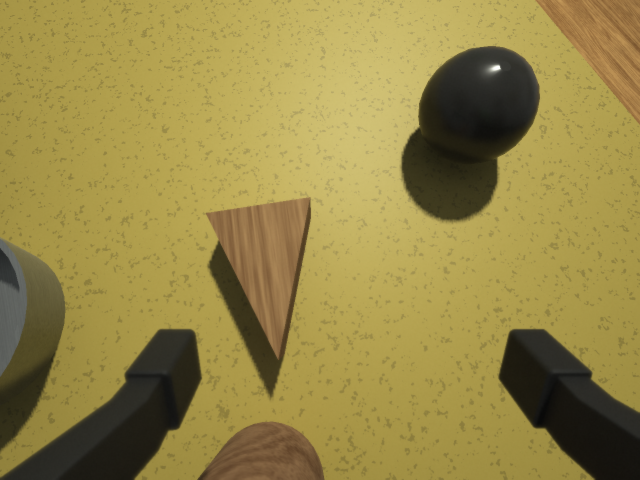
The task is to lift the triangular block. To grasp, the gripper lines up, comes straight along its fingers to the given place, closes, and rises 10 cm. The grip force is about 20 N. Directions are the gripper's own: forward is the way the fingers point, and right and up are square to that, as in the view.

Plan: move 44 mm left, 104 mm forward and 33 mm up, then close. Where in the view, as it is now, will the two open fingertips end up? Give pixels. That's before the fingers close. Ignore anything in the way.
(177, 178) and (331, 178)

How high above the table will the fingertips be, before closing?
53 mm

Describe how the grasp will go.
The fingers miss it, and close on air.

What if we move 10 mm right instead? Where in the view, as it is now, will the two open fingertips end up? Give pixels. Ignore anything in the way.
(235, 354) and (537, 354)

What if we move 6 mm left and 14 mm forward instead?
(195, 325) and (459, 325)

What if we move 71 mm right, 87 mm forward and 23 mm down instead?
(386, 284) and (536, 284)
